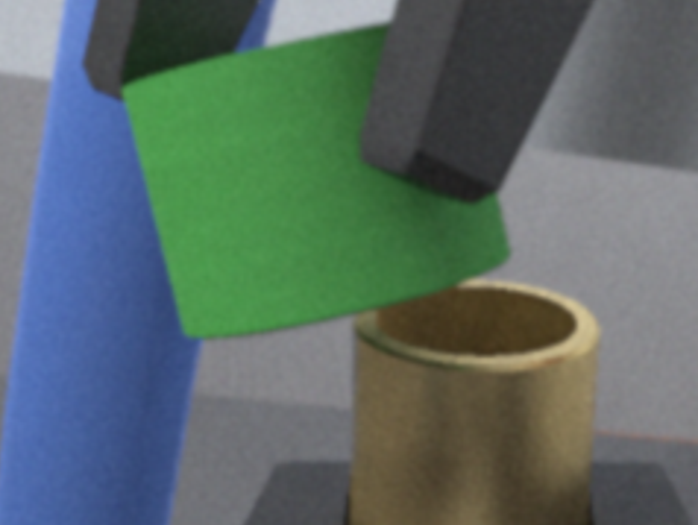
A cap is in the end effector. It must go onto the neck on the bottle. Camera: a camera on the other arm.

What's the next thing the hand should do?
Swing the cap's rear end 14° to the right and 12° toward the viewer, pivoting on its leading end. Shift the cap 10.0 mm to the right and 6.2 mm away from the viewer. Then guide it straight on.
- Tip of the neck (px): [476, 318]
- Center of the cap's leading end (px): [350, 294]
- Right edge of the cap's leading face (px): [511, 256]
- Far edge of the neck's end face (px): [472, 280]
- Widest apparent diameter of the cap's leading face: 335 px
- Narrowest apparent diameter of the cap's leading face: 39 px
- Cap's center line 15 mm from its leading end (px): [303, 101]
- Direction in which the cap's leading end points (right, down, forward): [0.22, 0.97, 0.11]
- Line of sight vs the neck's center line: 70°
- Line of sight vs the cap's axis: 83°
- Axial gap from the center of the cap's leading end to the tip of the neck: 4.1 mm
